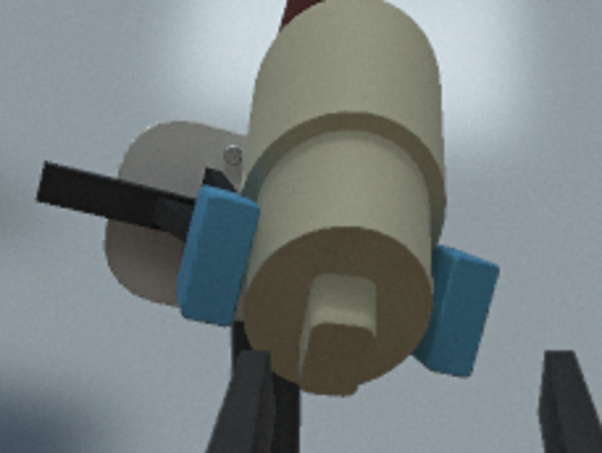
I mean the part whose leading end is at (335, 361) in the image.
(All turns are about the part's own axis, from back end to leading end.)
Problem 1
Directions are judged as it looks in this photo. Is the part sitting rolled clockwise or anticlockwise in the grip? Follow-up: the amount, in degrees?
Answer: Anticlockwise, 10 degrees
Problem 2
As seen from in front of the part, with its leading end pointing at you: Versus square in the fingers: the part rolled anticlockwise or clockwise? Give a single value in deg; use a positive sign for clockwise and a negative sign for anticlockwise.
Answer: -10
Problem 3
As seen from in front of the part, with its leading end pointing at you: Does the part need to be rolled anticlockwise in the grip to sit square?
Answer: No
